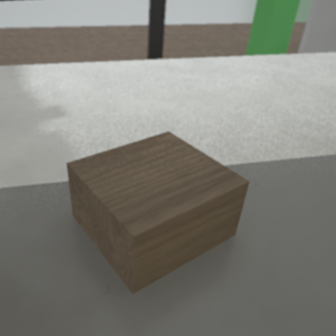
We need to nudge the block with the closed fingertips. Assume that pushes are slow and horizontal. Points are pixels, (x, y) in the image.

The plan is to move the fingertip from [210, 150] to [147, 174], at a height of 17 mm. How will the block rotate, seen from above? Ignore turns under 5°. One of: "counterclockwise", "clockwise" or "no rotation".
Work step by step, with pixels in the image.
In the image, it goes mostly left.
The center of mass is at [153, 200].
The push's line passes above the center of mass.
Pushing left, above the center of mass, turns it counterclockwise.
Answer: counterclockwise
